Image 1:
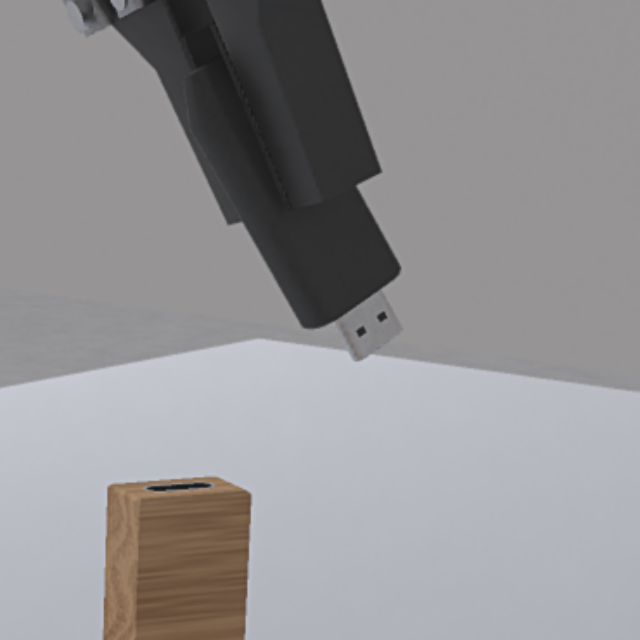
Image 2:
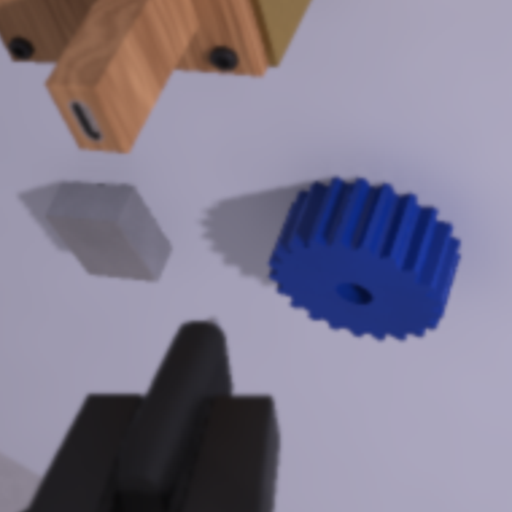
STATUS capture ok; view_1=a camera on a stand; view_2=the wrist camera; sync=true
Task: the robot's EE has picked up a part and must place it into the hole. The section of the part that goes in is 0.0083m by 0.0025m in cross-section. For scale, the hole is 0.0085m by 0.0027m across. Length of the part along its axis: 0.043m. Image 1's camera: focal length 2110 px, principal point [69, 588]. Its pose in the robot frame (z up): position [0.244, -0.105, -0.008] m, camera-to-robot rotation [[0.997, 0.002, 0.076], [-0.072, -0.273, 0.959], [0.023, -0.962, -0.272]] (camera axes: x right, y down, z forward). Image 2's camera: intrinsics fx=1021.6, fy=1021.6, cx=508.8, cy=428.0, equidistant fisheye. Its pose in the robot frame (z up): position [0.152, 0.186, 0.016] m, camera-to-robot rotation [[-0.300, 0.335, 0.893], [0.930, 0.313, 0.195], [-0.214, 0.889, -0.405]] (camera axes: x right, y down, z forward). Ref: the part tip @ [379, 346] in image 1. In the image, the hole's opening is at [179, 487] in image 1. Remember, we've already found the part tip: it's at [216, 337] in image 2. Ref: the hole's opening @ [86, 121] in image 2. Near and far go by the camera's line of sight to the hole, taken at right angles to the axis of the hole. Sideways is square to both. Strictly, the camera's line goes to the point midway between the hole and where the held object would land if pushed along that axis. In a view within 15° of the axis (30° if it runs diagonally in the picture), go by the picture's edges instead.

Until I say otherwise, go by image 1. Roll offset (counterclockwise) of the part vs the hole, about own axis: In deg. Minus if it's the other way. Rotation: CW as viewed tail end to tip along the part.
0
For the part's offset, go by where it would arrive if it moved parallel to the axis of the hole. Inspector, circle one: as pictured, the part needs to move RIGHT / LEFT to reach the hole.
Left
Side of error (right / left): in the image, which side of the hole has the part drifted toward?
Right
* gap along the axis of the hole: 13.0 mm
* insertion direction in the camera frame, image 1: [-0.02, 0.96, 0.27]
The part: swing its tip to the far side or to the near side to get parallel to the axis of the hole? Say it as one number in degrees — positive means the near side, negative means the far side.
4
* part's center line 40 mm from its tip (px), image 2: [149, 493]
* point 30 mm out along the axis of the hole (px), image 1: [188, 236]
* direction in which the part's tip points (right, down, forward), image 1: [0.51, 0.83, 0.24]
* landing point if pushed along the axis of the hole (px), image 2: [241, 272]
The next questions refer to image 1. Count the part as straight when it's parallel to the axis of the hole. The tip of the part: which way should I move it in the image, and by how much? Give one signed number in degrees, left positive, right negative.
32°
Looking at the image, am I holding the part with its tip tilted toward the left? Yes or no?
No
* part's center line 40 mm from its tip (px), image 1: [229, 79]
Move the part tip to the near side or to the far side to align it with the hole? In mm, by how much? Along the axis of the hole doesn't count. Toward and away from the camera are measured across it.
near side, 32.0 mm
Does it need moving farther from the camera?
No.
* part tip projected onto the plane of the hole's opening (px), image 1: [373, 442]
